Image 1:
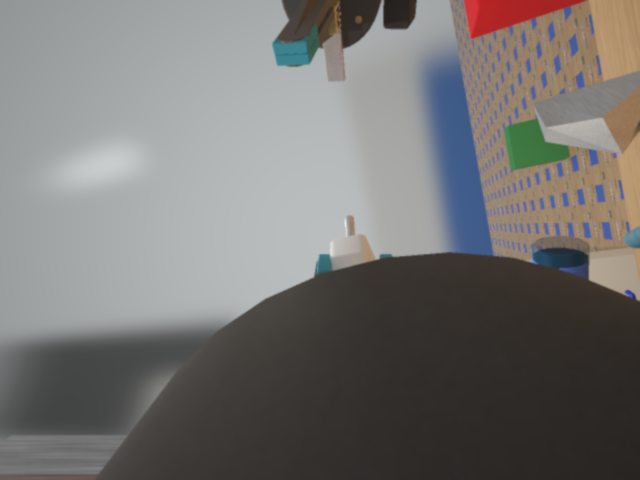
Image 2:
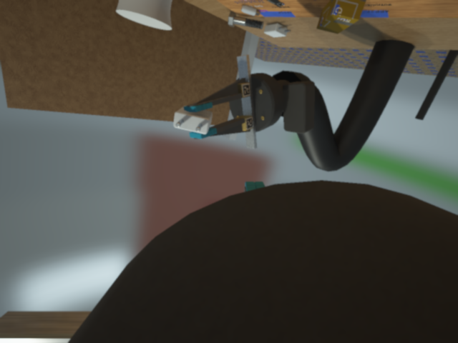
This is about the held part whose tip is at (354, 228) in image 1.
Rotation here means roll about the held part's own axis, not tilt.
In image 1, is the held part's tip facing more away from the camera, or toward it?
away

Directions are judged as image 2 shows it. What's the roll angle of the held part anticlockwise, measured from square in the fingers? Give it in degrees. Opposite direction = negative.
-20

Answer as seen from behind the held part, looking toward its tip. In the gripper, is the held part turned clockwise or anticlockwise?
anticlockwise
